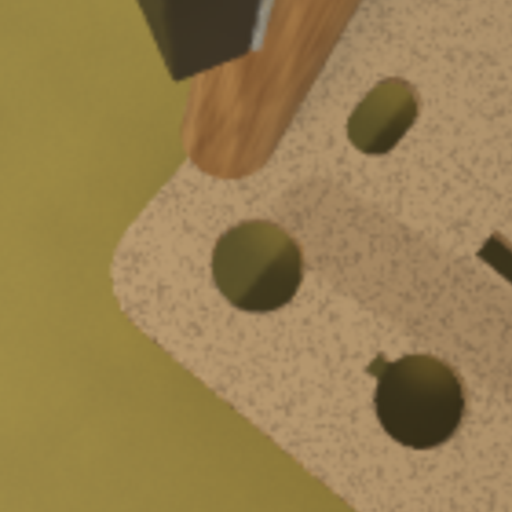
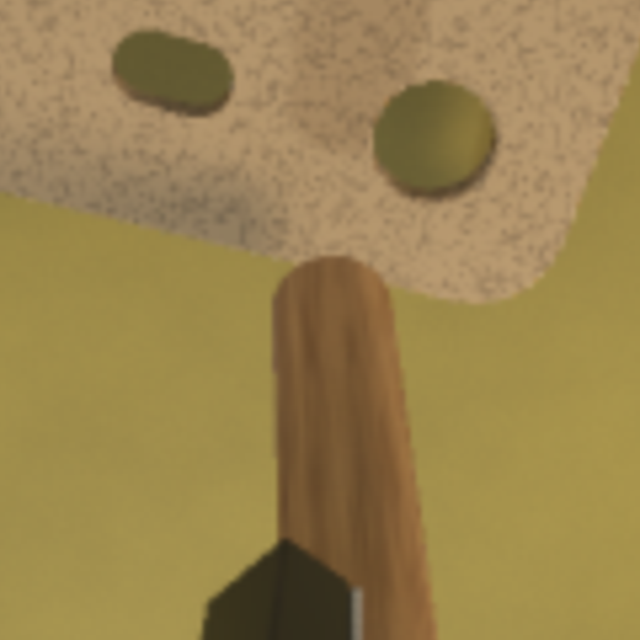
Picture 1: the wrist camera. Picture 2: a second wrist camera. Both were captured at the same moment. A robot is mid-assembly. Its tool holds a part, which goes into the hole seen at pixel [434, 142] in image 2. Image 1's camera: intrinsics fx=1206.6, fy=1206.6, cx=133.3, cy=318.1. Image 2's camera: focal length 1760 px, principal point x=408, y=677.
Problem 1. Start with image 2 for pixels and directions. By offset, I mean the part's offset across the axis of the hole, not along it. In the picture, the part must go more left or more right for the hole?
More right
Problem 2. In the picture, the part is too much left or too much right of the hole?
Too much left
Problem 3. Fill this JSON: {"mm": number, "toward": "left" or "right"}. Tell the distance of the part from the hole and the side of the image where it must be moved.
{"mm": 13.9, "toward": "right"}
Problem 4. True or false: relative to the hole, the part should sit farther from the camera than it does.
False
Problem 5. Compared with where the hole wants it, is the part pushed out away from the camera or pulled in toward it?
Pushed out
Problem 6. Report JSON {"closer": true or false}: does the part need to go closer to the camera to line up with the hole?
{"closer": true}
